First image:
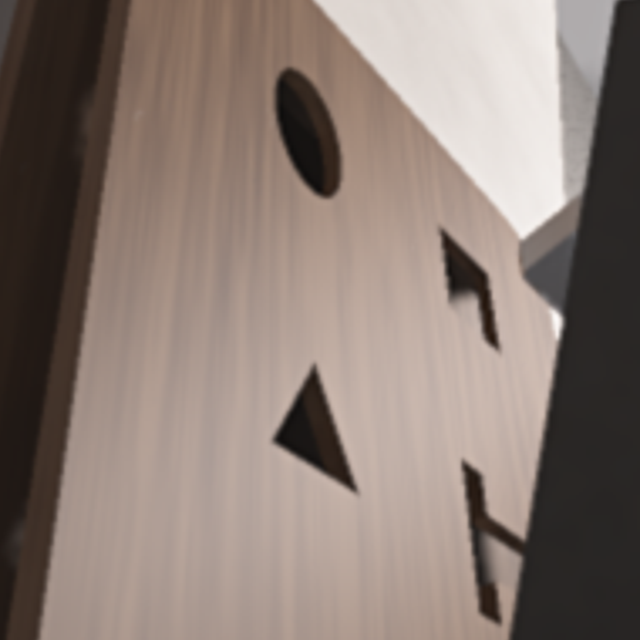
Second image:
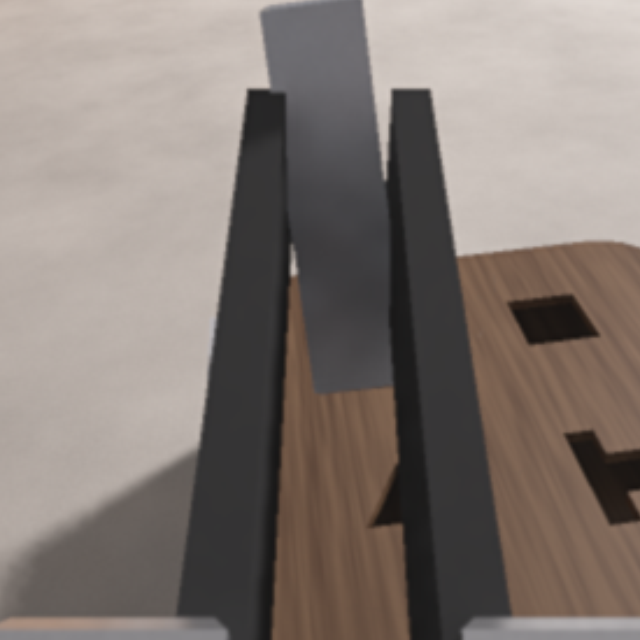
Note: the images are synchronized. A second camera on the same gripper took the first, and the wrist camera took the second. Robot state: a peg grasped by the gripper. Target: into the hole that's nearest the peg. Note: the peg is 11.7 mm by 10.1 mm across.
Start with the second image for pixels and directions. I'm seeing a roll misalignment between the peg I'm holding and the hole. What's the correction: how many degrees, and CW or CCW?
7° CCW
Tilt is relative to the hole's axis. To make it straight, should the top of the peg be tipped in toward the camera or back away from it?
It should be tipped 17 degrees in toward the camera.
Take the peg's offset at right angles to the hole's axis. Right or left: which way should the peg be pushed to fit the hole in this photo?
It should be pushed to the right.
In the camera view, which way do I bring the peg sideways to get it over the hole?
To the right
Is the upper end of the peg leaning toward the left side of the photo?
Yes
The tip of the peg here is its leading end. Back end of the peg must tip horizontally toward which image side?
Right
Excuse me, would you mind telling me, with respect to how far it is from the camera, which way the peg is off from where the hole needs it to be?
Too near the camera
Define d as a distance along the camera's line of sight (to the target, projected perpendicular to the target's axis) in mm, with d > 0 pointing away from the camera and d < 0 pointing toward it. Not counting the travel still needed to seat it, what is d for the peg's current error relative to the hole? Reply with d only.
-1
